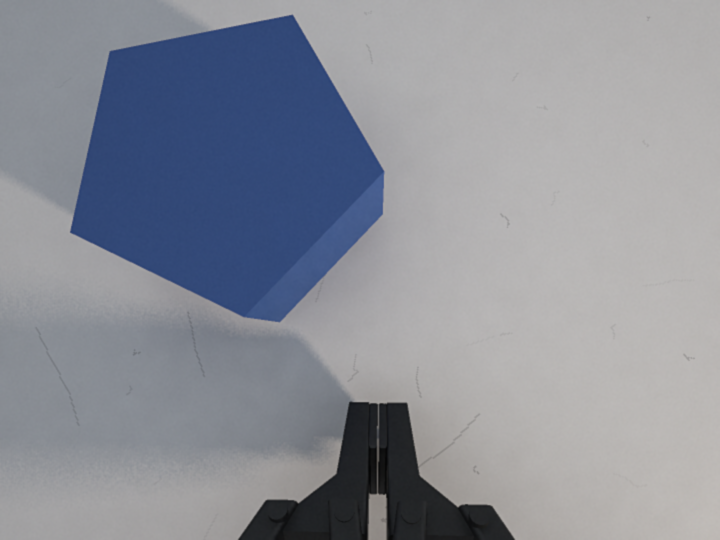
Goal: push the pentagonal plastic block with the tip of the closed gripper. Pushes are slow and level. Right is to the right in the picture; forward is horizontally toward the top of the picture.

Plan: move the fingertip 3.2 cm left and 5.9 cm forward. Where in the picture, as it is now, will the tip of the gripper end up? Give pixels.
(278, 236)

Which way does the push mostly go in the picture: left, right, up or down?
up

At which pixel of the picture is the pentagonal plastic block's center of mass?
(242, 180)

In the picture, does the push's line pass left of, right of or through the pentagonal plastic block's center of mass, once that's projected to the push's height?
Through it

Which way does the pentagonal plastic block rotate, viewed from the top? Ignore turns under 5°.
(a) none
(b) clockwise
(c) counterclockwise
a
